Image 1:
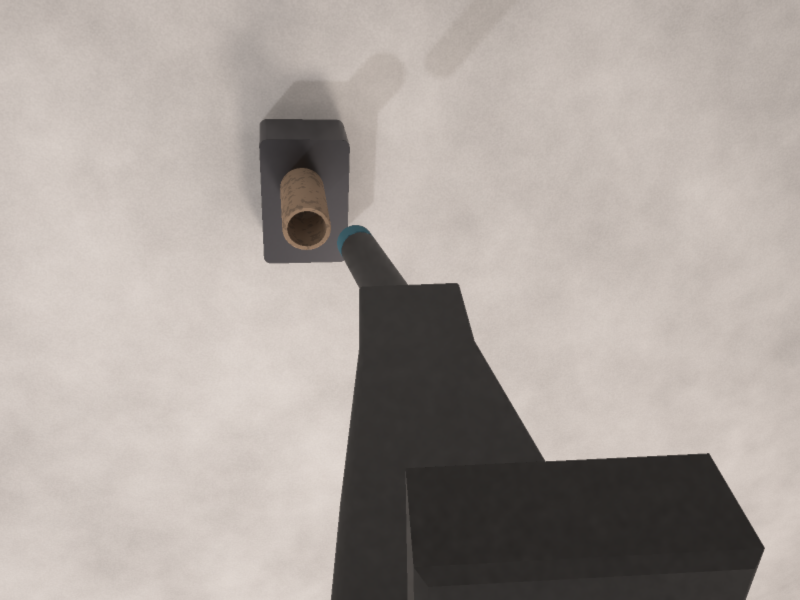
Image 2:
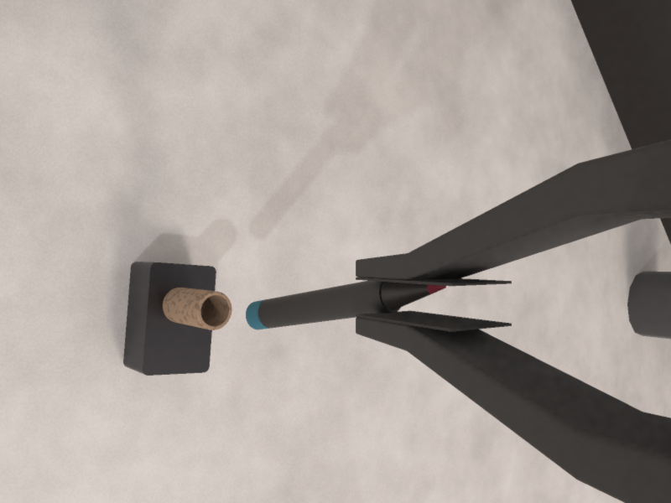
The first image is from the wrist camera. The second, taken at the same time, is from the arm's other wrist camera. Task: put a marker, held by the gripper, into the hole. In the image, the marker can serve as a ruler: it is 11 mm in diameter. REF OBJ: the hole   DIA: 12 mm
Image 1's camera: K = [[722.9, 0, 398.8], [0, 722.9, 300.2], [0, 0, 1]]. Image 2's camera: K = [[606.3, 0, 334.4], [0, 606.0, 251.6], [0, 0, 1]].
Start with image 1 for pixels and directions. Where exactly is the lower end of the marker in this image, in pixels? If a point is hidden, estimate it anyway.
(354, 241)
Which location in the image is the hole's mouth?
(306, 228)
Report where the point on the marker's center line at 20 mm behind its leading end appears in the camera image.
(367, 262)
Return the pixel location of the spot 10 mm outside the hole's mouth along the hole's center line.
(308, 243)
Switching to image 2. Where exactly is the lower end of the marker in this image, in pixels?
(255, 315)
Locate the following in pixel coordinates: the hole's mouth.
(215, 310)
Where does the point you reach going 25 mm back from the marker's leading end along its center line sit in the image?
(296, 309)
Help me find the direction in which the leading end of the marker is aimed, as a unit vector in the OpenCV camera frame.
[-0.68, 0.17, 0.71]
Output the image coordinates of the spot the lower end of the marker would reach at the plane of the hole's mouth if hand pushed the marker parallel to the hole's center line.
(246, 314)
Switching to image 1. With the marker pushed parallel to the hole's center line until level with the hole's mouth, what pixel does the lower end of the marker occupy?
(352, 231)
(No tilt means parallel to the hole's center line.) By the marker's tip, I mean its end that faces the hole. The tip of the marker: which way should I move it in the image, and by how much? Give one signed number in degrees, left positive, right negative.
-6°
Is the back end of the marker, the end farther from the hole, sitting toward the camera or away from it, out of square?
Toward the camera
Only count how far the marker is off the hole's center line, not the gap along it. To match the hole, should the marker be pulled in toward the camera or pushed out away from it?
Pulled in
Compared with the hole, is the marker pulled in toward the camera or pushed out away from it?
Pushed out
